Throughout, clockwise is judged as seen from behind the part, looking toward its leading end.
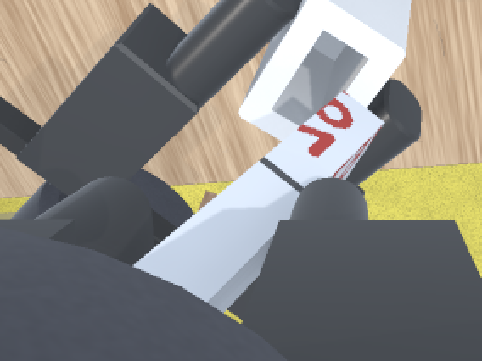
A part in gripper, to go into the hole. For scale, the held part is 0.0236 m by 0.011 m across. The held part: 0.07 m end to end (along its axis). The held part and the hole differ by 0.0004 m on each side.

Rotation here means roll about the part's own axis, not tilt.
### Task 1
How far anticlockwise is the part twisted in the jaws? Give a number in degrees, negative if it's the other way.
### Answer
-30
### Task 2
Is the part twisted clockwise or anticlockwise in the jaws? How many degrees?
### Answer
clockwise, 30°
